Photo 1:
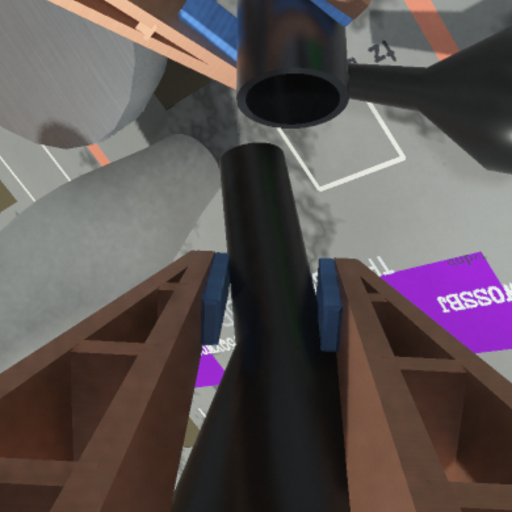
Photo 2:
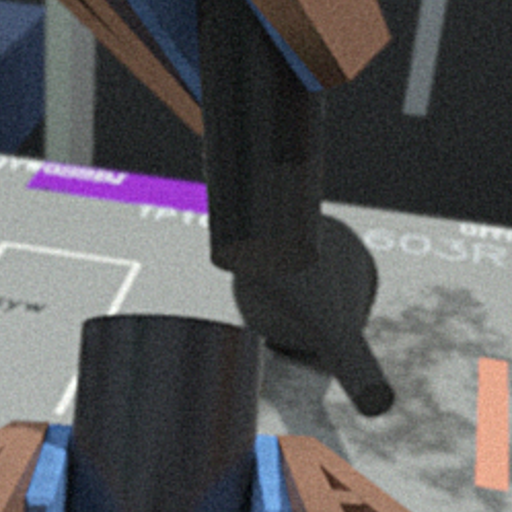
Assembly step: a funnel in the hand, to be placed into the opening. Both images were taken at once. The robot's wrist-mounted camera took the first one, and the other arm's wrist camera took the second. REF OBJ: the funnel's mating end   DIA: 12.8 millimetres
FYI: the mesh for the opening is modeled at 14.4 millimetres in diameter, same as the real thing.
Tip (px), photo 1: (251, 159)
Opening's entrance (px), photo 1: (292, 100)
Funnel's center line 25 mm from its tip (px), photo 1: (275, 310)
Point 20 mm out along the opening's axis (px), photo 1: (295, 220)
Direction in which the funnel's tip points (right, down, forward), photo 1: [-0.15, -0.92, 0.36]
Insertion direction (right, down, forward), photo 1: [-0.01, -0.94, 0.35]
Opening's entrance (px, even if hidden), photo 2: (172, 333)
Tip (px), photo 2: (265, 258)
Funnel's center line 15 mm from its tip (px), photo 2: (262, 107)
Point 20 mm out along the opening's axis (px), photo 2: (190, 126)
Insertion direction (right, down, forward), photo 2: [-0.08, 0.99, -0.10]
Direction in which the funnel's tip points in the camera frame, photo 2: [0.01, 0.98, -0.20]
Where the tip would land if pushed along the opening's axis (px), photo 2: (259, 334)
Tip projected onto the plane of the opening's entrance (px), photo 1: (251, 119)
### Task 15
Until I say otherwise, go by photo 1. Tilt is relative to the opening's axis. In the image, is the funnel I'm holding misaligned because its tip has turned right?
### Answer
No
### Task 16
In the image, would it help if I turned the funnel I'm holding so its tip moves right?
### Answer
Yes
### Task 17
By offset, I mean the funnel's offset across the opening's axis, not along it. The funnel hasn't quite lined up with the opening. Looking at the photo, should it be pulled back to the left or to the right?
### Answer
It should be pulled back to the right.
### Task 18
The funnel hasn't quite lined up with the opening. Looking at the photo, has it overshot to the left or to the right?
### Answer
It has overshot to the left.
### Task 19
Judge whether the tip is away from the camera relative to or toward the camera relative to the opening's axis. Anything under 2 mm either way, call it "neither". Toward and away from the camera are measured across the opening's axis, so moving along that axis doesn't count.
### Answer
Away
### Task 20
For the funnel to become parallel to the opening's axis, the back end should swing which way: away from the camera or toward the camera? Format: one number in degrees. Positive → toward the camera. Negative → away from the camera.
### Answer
-1
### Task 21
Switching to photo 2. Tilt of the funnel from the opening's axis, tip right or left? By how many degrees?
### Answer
5 degrees right
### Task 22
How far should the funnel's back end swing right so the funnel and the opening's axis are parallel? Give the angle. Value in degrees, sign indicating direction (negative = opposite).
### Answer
+5
